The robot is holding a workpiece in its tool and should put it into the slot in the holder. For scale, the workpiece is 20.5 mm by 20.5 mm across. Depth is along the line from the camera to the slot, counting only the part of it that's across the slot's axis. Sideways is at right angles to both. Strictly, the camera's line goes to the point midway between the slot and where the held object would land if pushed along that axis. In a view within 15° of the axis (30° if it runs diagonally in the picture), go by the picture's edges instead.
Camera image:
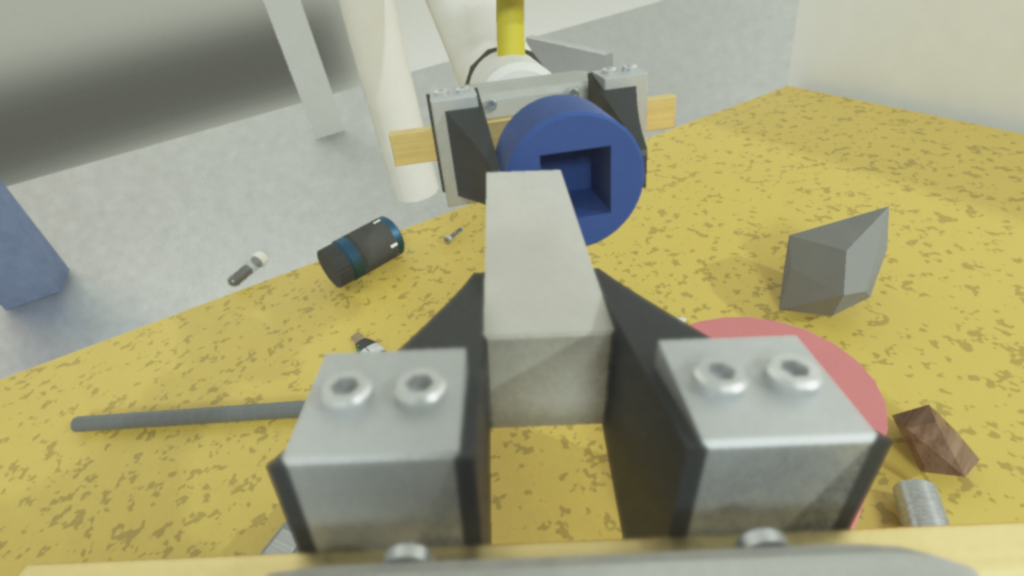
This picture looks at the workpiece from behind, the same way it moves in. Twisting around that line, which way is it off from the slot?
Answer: Clockwise.
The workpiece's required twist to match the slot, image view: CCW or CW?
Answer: CCW
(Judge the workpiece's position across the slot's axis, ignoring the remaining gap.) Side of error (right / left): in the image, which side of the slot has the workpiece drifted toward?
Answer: Left
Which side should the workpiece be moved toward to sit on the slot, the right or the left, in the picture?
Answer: right
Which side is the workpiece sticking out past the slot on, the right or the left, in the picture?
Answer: left
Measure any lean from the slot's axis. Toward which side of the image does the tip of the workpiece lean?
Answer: Right
